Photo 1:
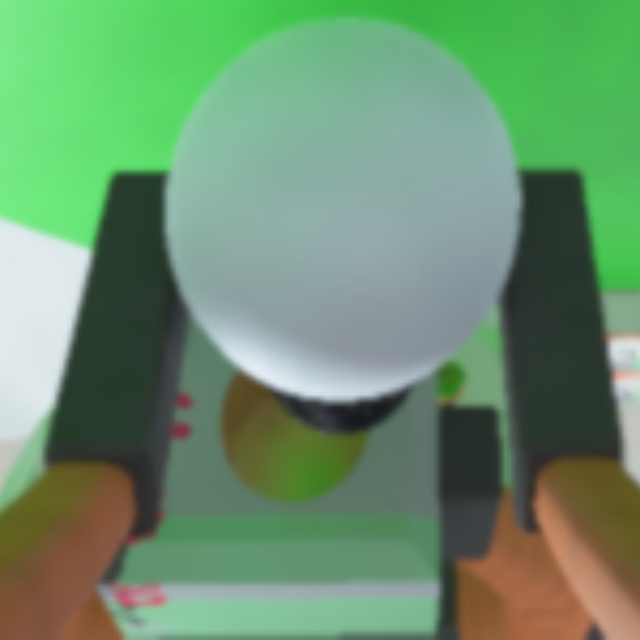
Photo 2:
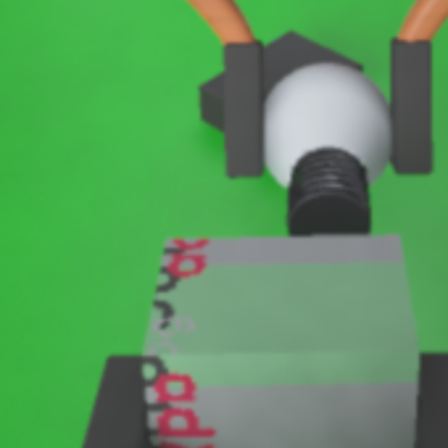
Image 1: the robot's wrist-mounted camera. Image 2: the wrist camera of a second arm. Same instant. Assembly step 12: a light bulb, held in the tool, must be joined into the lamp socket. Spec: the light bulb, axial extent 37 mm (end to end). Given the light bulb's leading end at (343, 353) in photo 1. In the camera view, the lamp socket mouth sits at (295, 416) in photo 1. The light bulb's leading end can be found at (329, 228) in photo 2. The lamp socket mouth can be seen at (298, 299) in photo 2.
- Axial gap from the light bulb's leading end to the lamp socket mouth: 14.0 mm
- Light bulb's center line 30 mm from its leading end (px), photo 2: (326, 118)
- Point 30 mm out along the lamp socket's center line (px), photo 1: (275, 270)
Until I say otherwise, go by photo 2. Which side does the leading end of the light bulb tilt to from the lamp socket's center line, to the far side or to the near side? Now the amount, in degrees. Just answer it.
Near side, 1.0°
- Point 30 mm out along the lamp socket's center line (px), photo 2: (297, 162)
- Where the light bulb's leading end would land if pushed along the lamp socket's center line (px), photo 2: (333, 299)
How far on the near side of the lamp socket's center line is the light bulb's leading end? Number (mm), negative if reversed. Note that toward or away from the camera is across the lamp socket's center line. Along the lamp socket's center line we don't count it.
-0.2
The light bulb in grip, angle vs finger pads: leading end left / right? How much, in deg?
Left, 1.3°
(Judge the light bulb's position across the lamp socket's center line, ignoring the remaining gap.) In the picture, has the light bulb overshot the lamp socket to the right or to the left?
It has overshot to the right.
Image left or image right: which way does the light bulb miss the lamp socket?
Image right
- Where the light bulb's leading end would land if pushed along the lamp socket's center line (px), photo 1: (347, 414)
